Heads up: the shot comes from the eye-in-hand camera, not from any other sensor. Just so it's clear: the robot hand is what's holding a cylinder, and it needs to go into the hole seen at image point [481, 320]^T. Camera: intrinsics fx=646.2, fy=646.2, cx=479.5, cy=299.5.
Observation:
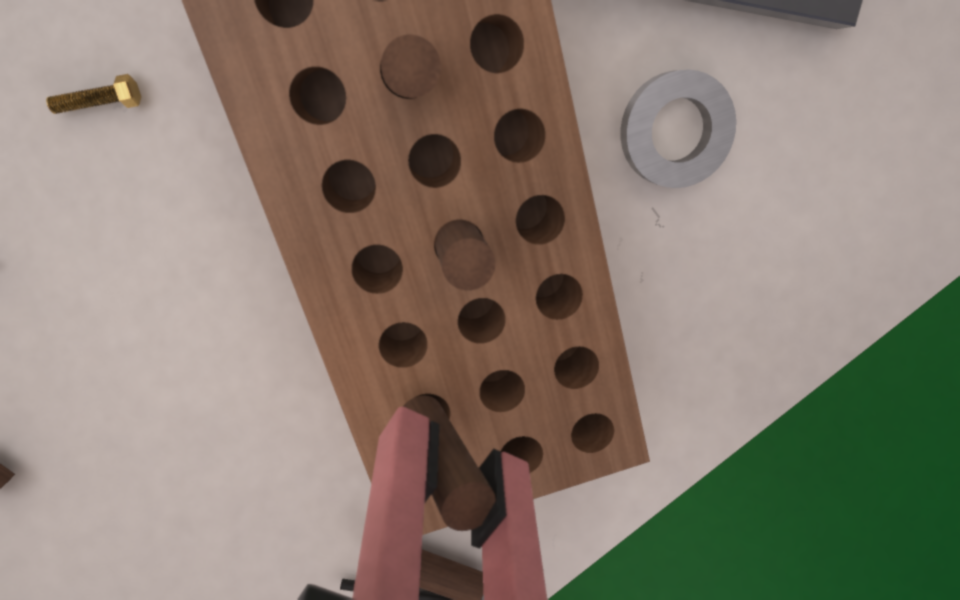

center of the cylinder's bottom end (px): [420, 416]
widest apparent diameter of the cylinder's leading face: 46 px
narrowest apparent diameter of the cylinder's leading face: 38 px
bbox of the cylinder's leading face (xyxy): [398, 395, 442, 436]
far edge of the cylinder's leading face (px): [425, 434]
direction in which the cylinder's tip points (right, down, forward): [-0.33, -0.32, 0.89]
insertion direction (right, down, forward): [-0.14, -0.30, 0.94]
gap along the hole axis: 3.5 mm
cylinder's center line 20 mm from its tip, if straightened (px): [425, 462]
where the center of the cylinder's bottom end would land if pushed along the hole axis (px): [419, 409]
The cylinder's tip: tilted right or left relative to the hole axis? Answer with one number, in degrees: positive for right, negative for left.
-11
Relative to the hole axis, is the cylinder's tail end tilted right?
yes
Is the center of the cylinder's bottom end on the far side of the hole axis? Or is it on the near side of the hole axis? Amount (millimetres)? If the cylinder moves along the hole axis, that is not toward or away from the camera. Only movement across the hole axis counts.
far side, 18.2 mm
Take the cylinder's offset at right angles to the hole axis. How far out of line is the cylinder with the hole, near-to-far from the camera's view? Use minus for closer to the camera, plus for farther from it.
+18.2 mm
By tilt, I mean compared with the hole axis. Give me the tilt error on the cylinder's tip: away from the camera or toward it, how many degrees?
Toward the camera, 4°
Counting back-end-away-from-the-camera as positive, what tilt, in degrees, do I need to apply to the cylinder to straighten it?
-4 degrees
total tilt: 12°
